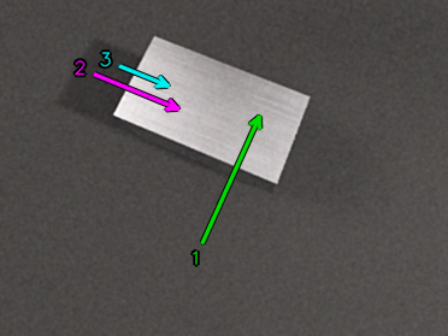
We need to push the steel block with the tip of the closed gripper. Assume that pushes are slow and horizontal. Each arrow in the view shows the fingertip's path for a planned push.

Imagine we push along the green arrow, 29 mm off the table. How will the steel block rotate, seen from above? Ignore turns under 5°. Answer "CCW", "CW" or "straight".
CCW
